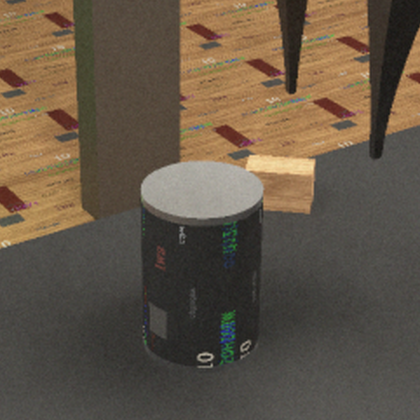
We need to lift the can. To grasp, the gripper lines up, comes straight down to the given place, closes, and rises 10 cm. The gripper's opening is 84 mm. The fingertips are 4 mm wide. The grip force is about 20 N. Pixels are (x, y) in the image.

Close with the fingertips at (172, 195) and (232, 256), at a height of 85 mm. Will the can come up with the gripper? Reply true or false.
true
